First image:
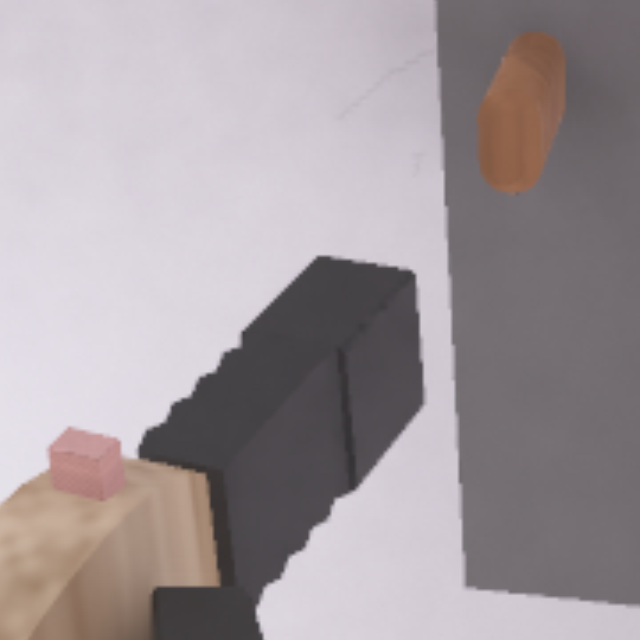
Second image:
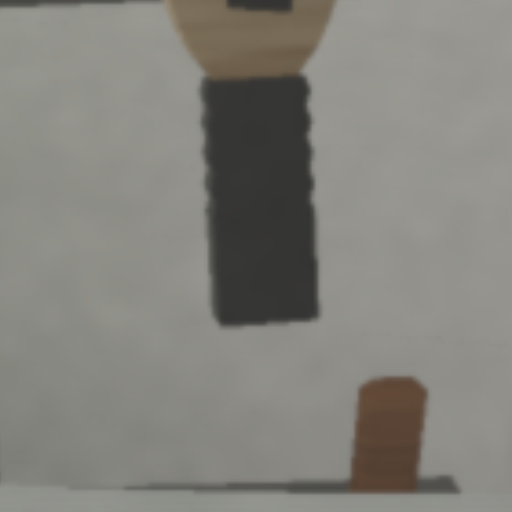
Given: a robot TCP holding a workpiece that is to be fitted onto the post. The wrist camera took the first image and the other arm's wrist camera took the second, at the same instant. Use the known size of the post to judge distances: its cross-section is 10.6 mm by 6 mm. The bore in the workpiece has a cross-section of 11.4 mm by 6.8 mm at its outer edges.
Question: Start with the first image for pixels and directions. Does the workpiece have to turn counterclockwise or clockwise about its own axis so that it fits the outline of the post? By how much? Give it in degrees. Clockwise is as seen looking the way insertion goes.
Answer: Counterclockwise, 1 deg

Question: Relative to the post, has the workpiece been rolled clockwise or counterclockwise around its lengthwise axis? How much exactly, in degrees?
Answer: Clockwise, 1 deg

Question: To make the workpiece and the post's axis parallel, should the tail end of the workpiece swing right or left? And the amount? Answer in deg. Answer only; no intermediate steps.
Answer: Right, 10 deg

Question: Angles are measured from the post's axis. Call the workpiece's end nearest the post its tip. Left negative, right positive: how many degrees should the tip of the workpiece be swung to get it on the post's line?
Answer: -10°

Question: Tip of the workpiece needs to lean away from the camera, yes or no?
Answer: Yes

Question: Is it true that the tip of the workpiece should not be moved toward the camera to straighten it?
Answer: Yes

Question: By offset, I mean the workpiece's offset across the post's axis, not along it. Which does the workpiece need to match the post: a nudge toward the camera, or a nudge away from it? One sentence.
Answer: It needs a nudge toward the camera.

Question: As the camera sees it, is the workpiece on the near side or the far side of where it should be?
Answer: the far side
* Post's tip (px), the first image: x=507, y=147
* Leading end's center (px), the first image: x=370, y=329
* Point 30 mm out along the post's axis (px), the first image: x=454, y=271
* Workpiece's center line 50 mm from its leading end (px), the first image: x=109, y=621
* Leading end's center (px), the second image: x=265, y=317
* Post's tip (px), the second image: x=394, y=381
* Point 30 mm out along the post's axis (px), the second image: x=413, y=193
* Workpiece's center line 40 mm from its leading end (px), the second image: x=252, y=57
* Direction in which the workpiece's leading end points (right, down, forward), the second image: [0.05, 0.99, 0.11]
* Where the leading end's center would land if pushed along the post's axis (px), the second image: x=263, y=346
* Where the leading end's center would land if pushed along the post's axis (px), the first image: x=381, y=309

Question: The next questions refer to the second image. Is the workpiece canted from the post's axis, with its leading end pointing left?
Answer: No

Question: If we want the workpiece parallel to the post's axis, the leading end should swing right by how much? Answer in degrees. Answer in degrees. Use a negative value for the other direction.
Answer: -7
